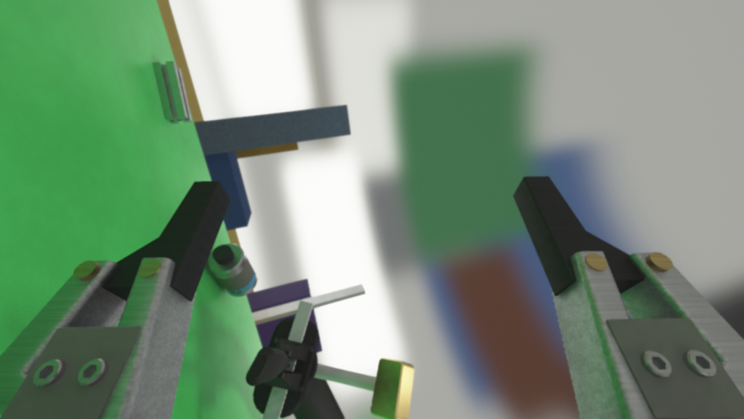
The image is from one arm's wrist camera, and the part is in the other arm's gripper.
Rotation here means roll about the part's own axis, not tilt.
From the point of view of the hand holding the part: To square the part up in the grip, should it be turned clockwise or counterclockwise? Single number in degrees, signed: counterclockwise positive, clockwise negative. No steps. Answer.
-10

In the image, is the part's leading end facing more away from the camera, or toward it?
Toward

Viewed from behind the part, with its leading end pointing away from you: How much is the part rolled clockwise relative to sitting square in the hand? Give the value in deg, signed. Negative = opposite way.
-10

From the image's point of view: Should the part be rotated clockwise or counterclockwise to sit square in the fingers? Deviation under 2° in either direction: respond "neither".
Counterclockwise
